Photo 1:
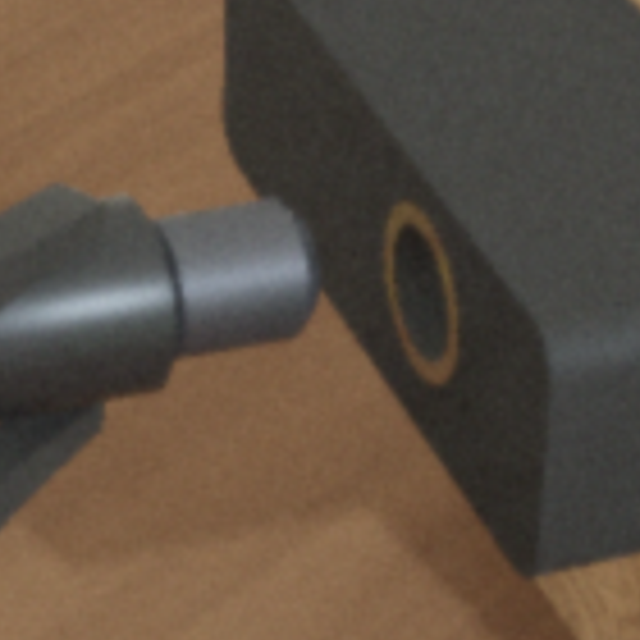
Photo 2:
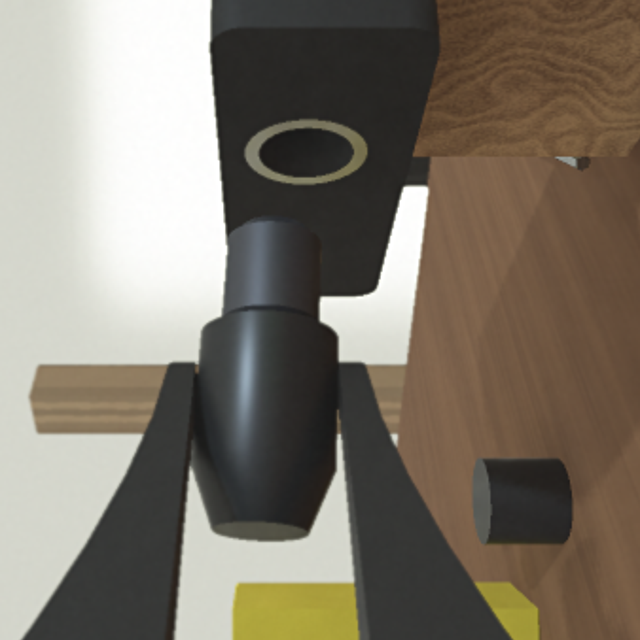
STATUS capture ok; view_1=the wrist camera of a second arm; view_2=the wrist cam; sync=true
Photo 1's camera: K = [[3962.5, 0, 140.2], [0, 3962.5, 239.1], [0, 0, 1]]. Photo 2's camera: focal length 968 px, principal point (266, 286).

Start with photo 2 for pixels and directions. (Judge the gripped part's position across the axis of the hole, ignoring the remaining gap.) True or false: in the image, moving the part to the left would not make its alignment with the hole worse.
False
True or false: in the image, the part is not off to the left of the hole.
False
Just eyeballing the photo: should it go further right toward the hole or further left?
It should go further right.
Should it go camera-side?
Yes.
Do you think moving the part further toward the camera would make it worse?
No
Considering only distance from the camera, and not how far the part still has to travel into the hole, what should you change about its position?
Move it closer to the camera
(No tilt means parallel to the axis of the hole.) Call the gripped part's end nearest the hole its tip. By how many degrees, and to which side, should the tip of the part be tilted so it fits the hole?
3° to the left
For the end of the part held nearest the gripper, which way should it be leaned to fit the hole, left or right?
right
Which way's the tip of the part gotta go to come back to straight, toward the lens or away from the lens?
Toward
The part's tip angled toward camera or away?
away
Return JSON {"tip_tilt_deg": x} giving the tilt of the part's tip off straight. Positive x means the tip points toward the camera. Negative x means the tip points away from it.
{"tip_tilt_deg": -2}
